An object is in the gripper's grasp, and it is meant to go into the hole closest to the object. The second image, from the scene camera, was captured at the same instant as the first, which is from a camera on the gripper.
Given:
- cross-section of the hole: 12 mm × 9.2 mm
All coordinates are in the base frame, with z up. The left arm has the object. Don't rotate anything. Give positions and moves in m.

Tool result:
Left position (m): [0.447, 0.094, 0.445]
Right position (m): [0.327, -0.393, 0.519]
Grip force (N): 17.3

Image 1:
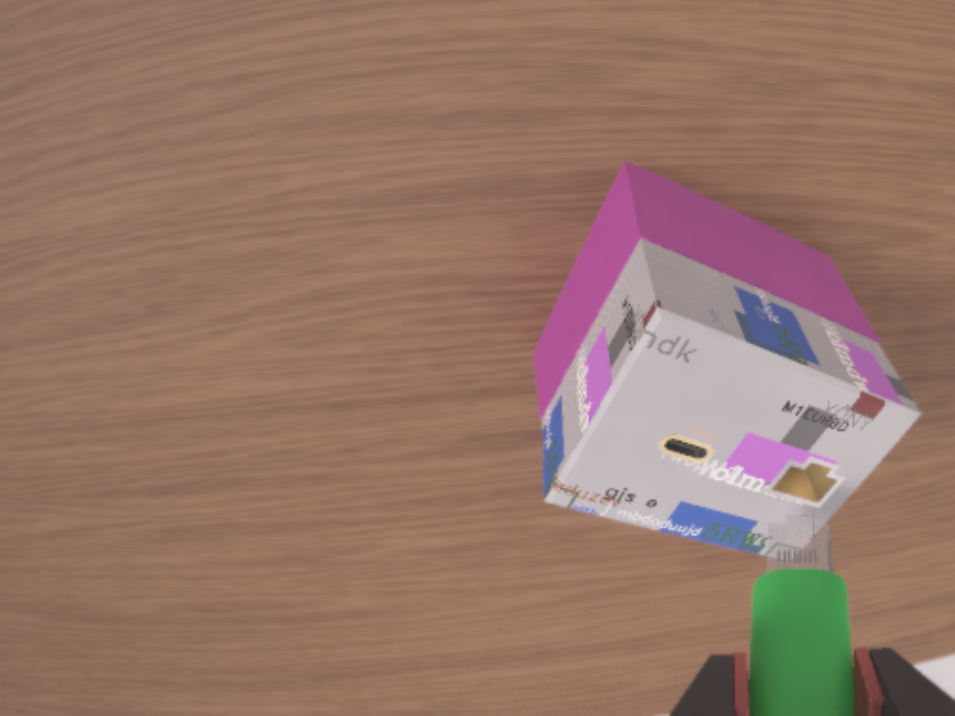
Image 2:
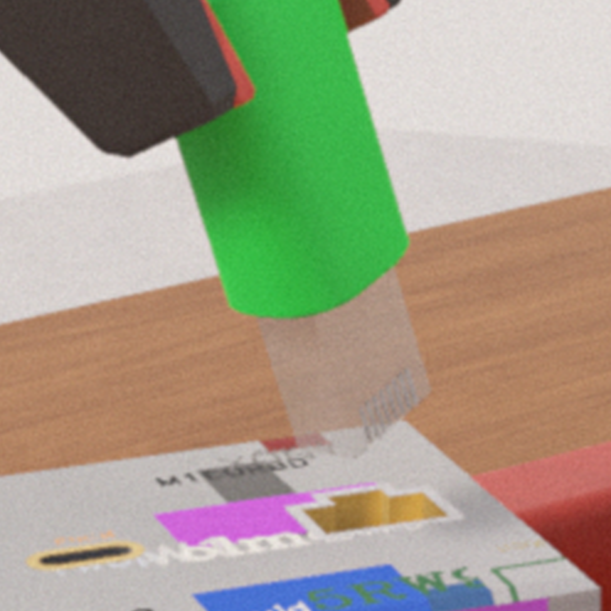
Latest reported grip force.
17.3 N
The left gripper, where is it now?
[0.447, 0.094, 0.445]
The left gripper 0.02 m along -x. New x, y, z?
[0.427, 0.094, 0.445]
